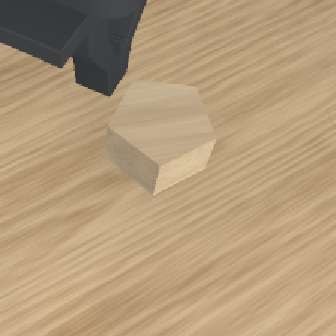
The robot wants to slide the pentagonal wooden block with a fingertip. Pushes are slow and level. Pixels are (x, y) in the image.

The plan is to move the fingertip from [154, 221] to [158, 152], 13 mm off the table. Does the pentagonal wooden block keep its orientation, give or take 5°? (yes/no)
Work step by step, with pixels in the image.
In the image, it goes mostly up.
The center of mass is at [159, 134]. Projected to the push's height, it's at [160, 129].
The push's line passes through the center of mass.
Pushing up, through the center of mass, slides it with almost no turn.
Answer: yes
